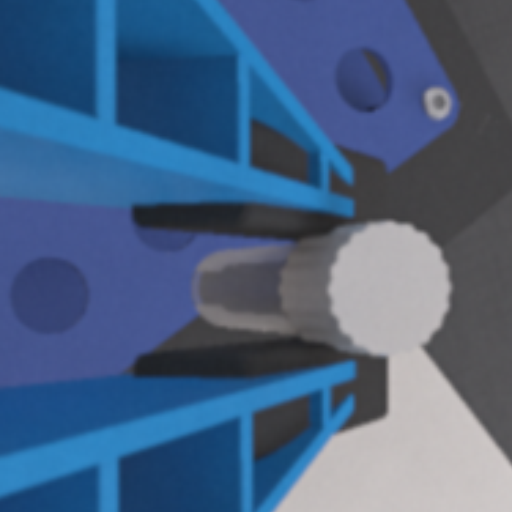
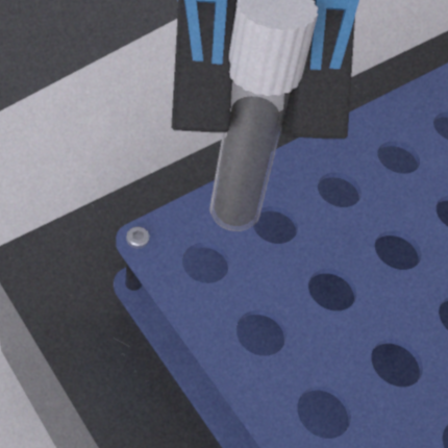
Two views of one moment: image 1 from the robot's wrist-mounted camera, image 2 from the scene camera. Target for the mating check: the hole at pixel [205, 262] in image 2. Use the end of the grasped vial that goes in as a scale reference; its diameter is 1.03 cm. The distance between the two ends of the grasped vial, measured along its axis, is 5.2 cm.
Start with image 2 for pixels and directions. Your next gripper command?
Tilt the grasped vial's rear end 5.3° toward the camera, pivoting on its leading end. Move the grasped vial 4 mm left and 12 mm away from the camera. Then slide it straight in.
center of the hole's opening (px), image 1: (50, 295)
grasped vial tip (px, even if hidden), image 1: (226, 288)
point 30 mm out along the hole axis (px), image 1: (110, 295)
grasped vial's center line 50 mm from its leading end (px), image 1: (383, 288)
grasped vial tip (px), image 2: (234, 214)
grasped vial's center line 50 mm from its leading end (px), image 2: (275, 14)
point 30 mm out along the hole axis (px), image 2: (221, 193)
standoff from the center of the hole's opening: 40 mm
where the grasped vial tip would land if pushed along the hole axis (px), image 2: (210, 306)
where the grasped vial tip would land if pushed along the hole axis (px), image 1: (129, 289)
